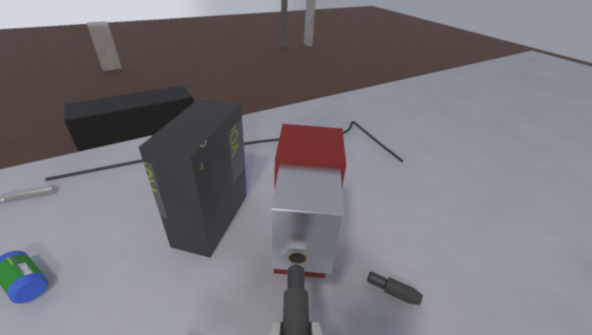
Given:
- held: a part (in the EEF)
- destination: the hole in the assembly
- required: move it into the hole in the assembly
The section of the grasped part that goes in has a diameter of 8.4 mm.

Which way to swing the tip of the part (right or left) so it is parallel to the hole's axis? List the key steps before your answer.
Tip at (295, 267)
30 mm back along its center line: (295, 329)
If it were straight, that would be at (291, 329)
The difference has a component of 5.0 px right
At about 2.35 px/mm, that's 5.0 / 2.35 = 2.1 mm
Its back end leans asin(2.1 / 30) = 4° that way, so its tip points left
Final answer: right
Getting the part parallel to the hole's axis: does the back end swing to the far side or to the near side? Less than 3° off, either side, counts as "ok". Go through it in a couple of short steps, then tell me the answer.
If it were straight, the part would be seen about 56° from end-on
It's seen about 56° from end-on
Its back end leans 56 - 56 = 0°
Final answer: ok
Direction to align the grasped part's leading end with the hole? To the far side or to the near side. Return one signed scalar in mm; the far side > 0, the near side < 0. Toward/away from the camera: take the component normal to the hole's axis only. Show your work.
Tip at (295, 267), hole at (297, 258)
Gap along the axis ≈ 6.3 mm
Pushed straight in, it lands at (296, 257)
Its miss has a component of 0.8 px to the near side
Scale that way ≈ 1.18 px/mm
Offset = 0.8 / 1.18 = 0.7 mm
Final answer: 0.7
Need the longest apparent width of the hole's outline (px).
17 px
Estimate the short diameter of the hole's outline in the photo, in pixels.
11 px
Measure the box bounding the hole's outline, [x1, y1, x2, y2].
[288, 252, 306, 263]
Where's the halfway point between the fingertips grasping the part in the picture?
(296, 326)
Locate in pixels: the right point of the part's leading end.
(301, 268)
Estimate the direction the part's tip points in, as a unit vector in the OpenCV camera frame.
[0.00, -0.61, 0.79]
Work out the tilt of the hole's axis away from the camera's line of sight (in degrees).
54°
